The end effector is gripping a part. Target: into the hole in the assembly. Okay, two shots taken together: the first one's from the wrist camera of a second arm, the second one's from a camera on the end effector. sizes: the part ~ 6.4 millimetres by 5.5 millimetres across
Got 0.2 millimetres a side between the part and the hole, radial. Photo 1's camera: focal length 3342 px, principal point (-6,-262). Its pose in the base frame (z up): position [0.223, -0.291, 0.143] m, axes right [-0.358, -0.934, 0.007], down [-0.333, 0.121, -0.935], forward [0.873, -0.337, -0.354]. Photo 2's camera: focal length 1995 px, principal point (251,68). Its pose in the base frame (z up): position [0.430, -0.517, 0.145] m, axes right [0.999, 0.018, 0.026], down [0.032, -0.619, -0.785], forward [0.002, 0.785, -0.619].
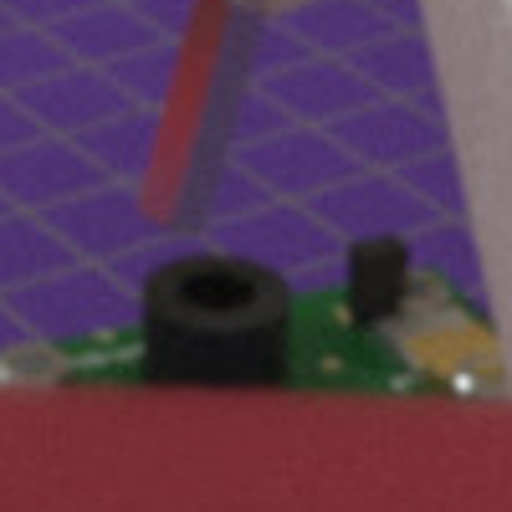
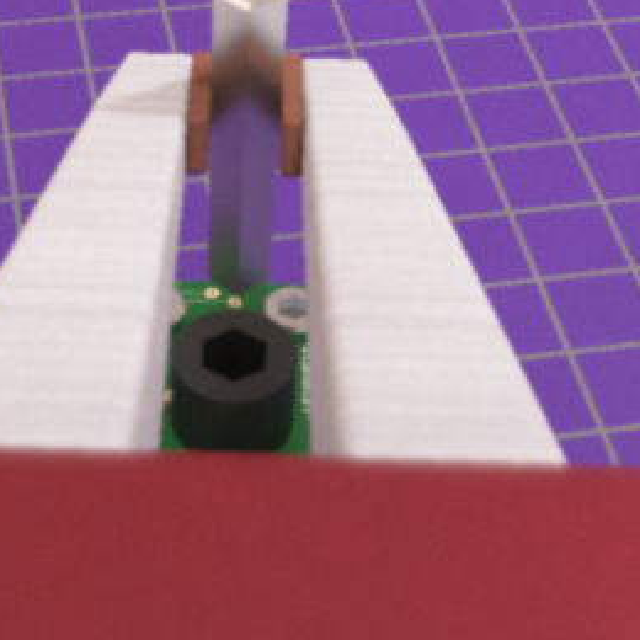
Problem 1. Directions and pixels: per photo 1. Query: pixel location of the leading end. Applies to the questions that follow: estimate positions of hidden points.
(171,216)

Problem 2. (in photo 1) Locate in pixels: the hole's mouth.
(216,291)

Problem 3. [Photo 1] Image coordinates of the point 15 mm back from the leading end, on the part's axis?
(221,37)

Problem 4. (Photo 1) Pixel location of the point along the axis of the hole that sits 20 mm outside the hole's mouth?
(224,59)

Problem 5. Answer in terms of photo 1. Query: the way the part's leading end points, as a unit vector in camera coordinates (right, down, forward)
[-0.24, 0.94, 0.25]

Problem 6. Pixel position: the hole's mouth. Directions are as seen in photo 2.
(234,354)

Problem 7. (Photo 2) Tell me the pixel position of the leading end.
(238,267)

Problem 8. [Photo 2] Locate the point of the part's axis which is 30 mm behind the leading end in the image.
(247,68)

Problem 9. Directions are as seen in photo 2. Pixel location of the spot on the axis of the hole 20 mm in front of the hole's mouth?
(239,191)

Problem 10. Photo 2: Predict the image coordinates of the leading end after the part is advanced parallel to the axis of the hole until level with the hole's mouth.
(236,323)

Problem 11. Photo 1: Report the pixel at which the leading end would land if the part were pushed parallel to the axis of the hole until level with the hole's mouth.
(169,299)

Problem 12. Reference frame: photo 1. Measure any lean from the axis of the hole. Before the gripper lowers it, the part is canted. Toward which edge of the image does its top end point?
Right

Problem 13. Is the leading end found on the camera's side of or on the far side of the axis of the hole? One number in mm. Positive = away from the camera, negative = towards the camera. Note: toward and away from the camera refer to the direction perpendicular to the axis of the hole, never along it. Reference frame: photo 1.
-1.5

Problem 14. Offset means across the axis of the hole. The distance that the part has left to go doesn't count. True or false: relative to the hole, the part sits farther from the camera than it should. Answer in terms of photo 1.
False

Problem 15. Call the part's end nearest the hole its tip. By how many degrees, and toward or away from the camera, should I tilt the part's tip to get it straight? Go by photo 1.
7 degrees, away from the camera.
